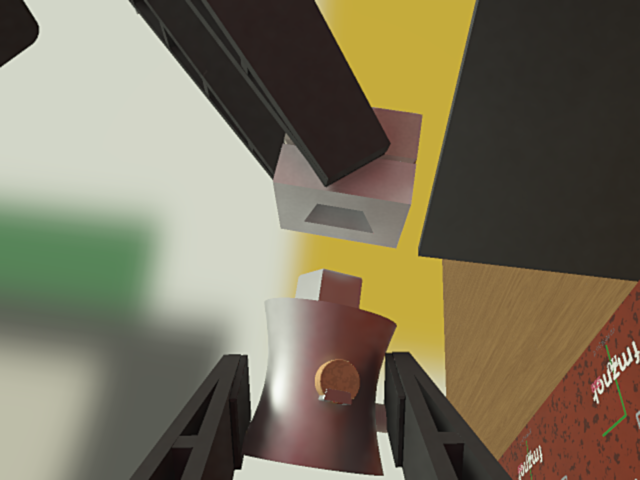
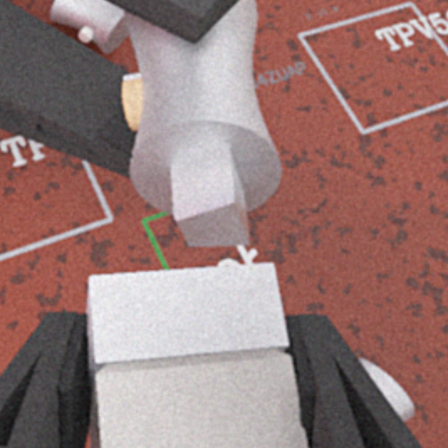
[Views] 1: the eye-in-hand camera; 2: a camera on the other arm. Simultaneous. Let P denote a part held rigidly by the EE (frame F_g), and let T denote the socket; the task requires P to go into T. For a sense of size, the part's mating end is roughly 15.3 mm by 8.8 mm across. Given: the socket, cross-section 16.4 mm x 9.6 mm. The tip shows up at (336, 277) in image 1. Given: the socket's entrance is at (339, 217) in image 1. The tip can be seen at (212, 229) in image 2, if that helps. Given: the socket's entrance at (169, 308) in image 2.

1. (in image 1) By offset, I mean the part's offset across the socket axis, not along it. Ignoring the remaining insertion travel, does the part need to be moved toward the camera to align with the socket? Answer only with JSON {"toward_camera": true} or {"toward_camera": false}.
{"toward_camera": true}
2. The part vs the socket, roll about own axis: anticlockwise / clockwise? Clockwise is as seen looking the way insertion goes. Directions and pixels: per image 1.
clockwise
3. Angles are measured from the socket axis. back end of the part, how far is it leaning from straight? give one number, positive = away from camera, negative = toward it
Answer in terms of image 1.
+3°
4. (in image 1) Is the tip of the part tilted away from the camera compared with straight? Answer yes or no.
no
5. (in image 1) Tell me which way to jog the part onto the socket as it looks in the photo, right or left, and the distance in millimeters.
Left, 1.9 millimeters
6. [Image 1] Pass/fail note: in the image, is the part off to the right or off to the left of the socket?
Off to the right
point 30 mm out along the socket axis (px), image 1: (313, 350)
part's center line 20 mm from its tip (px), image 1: (323, 367)
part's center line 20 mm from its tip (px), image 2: (200, 111)
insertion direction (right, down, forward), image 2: [0.12, 0.86, -0.49]
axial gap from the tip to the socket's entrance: 11.2 mm
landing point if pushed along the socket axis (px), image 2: (223, 307)
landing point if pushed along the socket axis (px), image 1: (344, 233)
